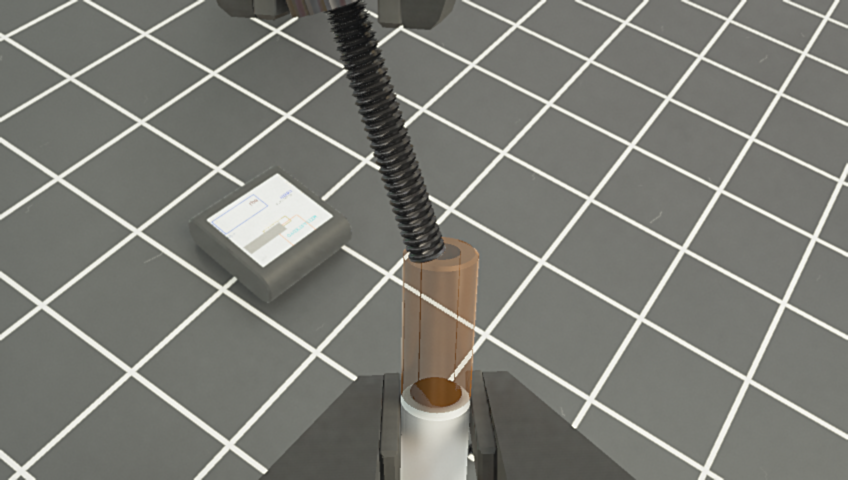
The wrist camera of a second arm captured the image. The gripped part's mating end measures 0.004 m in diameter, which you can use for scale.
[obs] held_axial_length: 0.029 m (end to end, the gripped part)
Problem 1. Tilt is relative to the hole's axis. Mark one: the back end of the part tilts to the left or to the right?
left

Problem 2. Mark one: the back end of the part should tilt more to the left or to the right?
right

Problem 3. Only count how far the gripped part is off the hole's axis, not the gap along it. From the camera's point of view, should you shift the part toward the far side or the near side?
The far side

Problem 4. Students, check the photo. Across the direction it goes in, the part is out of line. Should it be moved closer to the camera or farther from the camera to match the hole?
Farther

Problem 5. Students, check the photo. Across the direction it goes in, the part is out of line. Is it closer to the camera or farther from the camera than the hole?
Closer

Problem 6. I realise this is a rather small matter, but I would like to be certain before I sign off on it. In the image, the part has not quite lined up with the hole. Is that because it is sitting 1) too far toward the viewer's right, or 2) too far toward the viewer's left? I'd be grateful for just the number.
2

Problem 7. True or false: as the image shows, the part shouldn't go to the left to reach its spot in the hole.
True

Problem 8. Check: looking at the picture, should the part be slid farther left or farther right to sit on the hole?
Farther right
